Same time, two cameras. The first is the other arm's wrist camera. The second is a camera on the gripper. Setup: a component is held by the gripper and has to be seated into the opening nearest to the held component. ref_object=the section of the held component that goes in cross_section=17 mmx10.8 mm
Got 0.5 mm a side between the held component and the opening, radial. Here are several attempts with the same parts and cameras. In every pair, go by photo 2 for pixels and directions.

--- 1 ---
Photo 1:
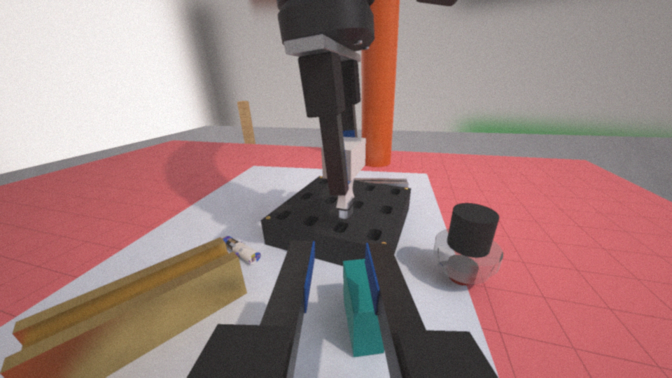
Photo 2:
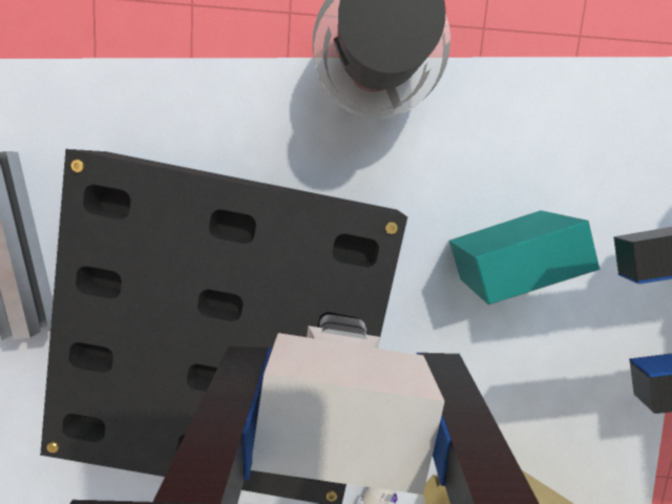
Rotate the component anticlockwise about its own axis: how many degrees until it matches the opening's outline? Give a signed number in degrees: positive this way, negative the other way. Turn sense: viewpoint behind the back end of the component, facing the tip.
-2.0
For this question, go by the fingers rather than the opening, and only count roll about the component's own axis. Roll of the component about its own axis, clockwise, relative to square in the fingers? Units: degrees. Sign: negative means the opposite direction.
7.3
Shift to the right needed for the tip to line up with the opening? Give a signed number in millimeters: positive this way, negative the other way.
-0.9
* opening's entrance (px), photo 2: (339, 327)
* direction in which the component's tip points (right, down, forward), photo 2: [0.00, -0.19, 0.98]

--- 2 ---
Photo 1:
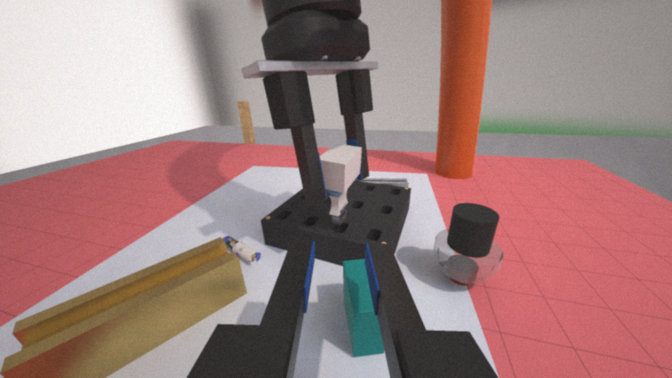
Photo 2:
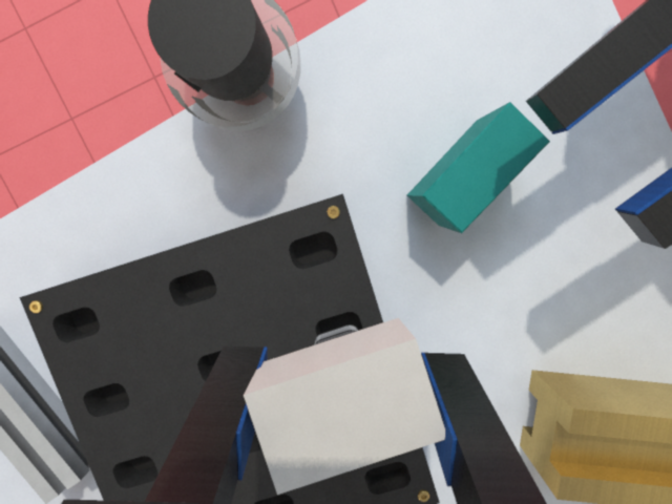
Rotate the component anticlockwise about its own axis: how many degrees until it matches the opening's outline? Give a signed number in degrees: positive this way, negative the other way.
-0.4
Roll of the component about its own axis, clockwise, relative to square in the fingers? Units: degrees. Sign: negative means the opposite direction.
-20.0
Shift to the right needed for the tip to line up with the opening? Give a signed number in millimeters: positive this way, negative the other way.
0.1
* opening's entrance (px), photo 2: (339, 329)
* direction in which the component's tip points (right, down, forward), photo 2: [-0.02, -0.04, 1.00]
